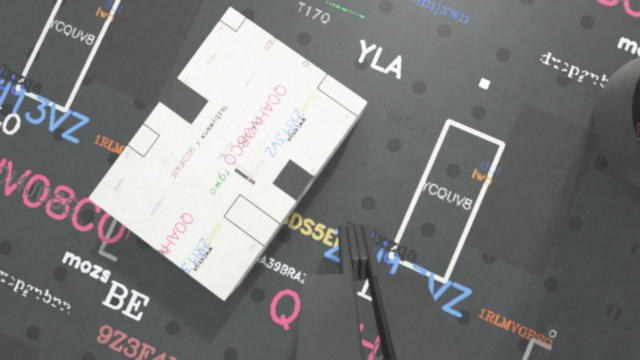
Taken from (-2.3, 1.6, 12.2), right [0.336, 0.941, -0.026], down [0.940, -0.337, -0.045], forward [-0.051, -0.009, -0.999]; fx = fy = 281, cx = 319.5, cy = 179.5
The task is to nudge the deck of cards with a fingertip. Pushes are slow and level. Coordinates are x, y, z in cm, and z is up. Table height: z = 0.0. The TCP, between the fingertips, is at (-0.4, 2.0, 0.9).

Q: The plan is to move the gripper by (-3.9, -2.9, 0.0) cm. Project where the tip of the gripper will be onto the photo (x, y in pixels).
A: (253, 166)

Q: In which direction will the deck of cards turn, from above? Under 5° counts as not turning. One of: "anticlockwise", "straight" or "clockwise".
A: straight
